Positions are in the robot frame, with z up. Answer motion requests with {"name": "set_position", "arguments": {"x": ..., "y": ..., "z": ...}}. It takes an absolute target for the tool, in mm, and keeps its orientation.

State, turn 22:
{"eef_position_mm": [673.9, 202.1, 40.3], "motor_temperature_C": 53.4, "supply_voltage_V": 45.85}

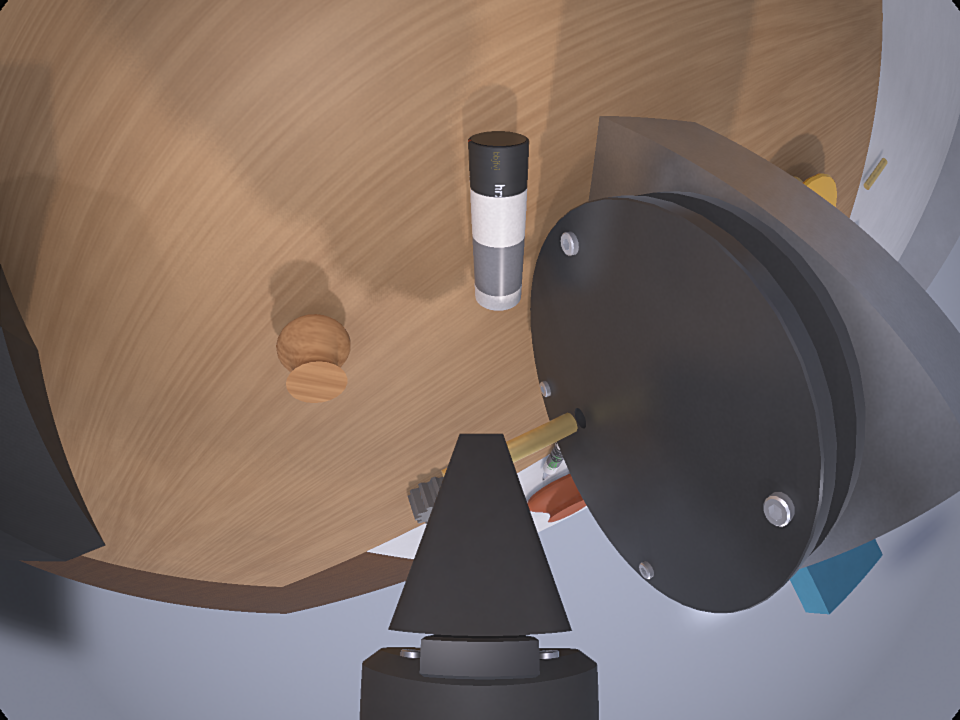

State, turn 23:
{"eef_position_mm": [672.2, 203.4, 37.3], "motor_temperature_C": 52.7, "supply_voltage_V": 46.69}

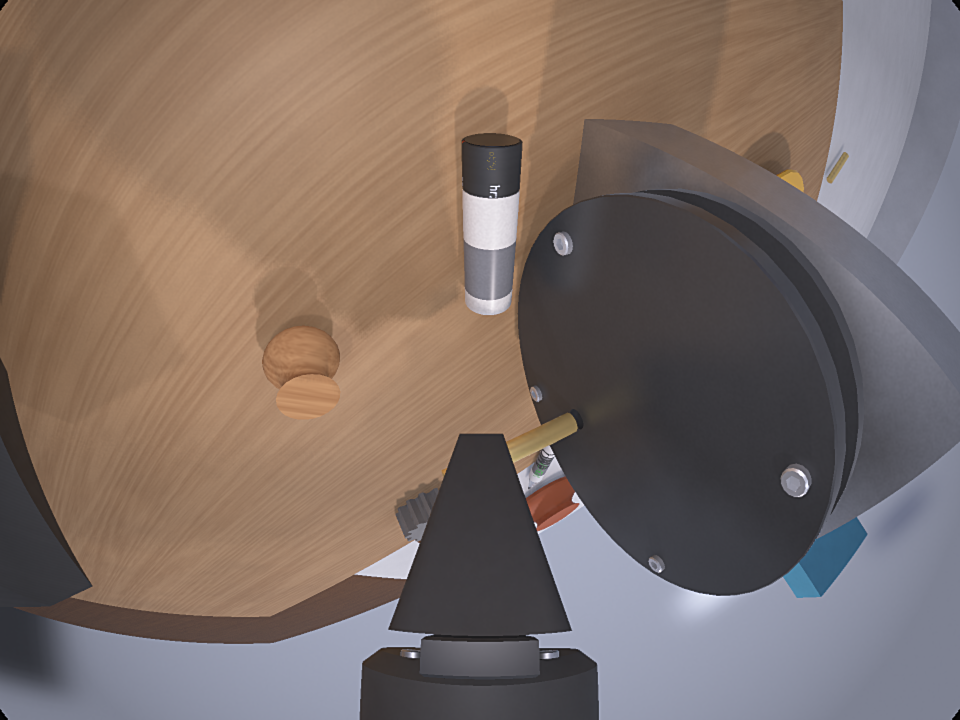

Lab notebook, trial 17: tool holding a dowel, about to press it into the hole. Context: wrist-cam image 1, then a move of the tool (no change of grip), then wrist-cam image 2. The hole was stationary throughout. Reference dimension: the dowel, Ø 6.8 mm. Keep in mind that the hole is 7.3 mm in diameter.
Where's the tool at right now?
[672.2, 203.4, 37.3]
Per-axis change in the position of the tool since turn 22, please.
[-1.7, 1.3, -3.0]
